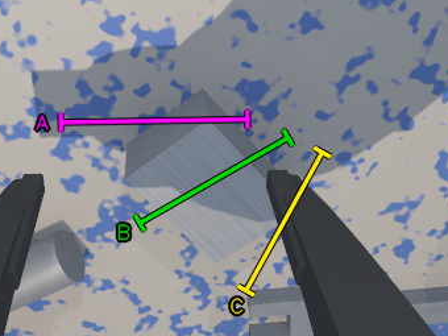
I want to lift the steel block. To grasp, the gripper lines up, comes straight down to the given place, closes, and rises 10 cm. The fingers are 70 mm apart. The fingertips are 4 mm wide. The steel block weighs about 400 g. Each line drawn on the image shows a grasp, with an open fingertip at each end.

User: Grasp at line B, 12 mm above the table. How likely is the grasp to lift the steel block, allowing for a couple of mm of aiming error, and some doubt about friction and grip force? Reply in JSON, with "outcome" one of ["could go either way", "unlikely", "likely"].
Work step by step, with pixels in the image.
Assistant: Open fingertips: (139, 223) and (288, 137)
Way in: clear.
The fingers overlap it by 12 mm from their tips.
Width at the pads: 39 mm
Once gripped, the pads press on it about 5° from head-on.
Weight: about 400 g
Center of mass: (209, 177), 2 mm horizontally from the middle of where it's gripped
The pads can hold that.
Answer: {"outcome": "likely"}
